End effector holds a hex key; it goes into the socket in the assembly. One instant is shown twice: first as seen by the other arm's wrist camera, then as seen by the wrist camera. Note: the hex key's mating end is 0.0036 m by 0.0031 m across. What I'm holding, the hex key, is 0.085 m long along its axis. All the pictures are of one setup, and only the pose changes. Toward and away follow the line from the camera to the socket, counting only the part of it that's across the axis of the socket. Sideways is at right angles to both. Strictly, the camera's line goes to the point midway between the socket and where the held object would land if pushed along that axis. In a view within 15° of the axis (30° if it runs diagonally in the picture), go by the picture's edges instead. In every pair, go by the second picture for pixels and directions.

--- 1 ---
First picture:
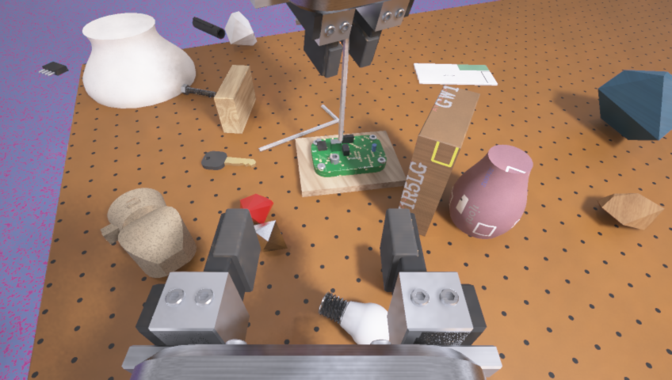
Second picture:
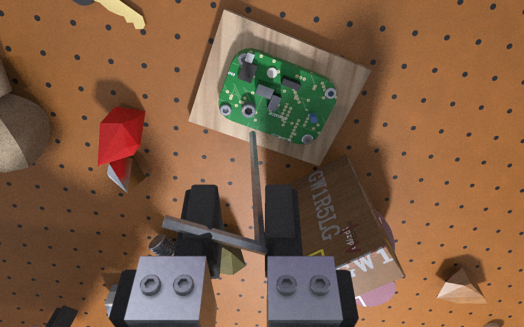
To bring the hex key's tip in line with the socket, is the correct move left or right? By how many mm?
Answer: Left, 2.3 mm
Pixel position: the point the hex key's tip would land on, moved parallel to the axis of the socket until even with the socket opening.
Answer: (252, 118)
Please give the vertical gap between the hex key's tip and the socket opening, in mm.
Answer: 18.5 mm

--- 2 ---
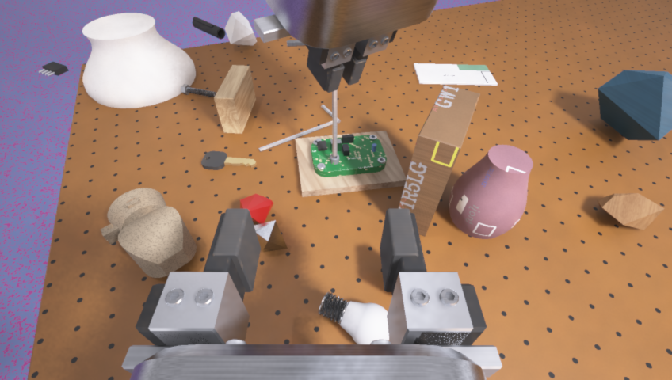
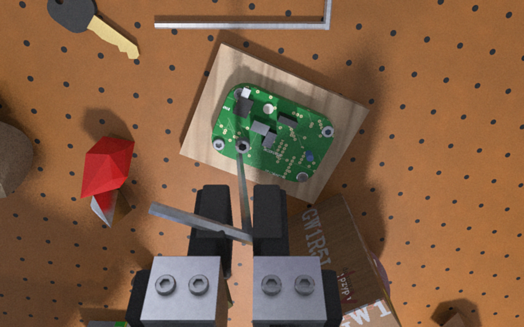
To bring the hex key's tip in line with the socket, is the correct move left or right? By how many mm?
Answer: Right, 1.3 mm
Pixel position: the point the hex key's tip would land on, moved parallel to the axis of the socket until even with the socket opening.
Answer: (239, 152)
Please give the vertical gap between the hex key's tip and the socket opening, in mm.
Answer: 4.0 mm

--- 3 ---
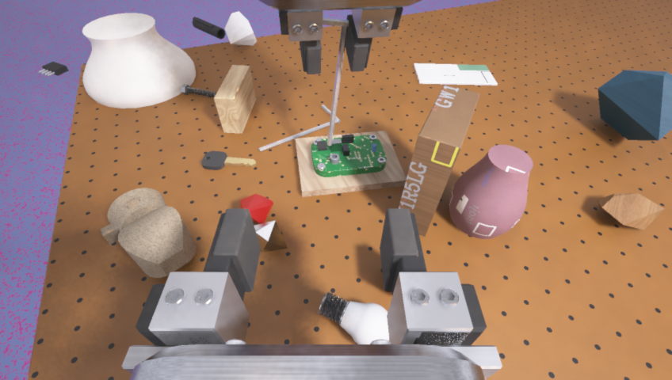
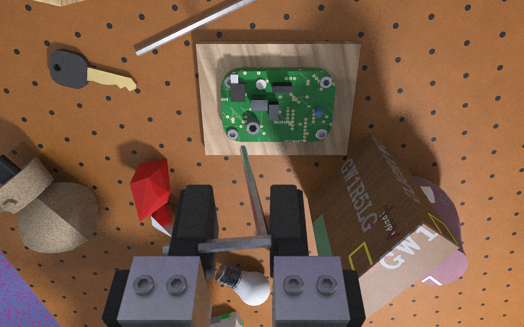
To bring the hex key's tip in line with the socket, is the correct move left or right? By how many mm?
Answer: Right, 4.4 mm
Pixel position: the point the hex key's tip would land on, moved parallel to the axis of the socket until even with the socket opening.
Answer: (244, 135)
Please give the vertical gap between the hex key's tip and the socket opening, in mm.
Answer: 15.6 mm

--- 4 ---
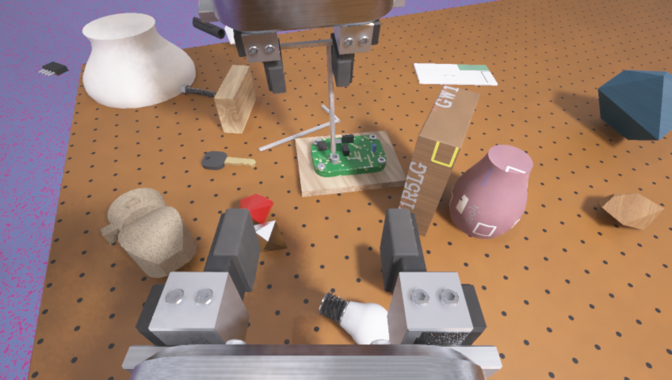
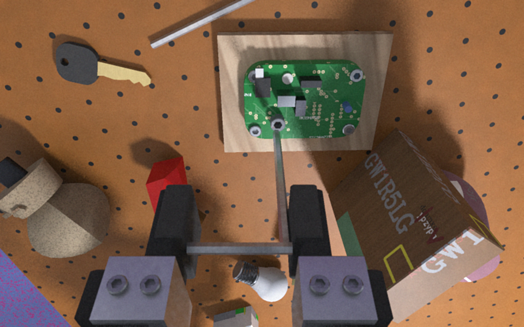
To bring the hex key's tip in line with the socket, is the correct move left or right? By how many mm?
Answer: Right, 1.3 mm
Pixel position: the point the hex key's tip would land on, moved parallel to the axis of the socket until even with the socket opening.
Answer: (275, 127)
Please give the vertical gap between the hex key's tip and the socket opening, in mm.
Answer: 5.4 mm

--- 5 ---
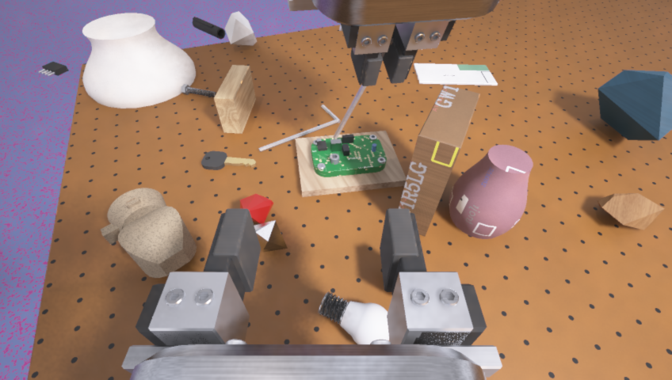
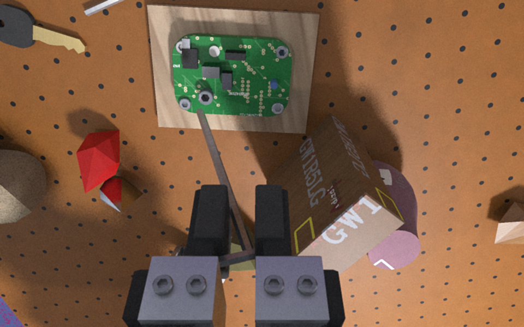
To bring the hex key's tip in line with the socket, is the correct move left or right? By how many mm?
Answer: 0.0 mm
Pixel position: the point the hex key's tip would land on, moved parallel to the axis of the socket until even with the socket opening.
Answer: (205, 98)
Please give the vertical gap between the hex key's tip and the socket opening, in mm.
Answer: 18.7 mm

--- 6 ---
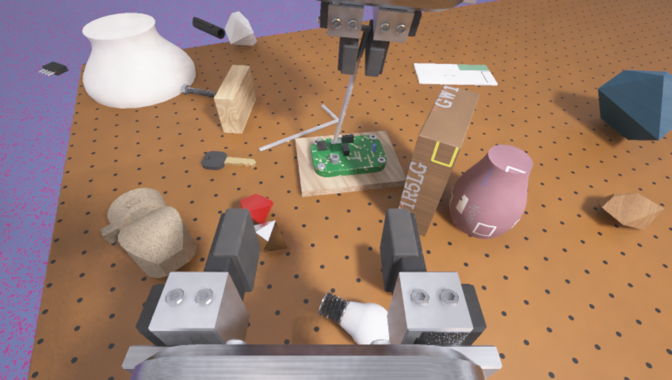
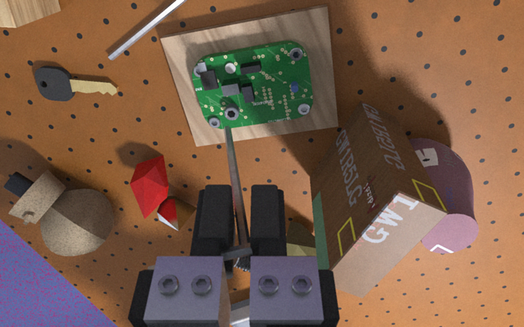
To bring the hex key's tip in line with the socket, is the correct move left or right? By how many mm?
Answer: Left, 0.1 mm
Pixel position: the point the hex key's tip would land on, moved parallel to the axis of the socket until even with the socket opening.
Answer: (231, 114)
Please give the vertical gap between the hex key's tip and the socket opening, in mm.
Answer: 15.8 mm
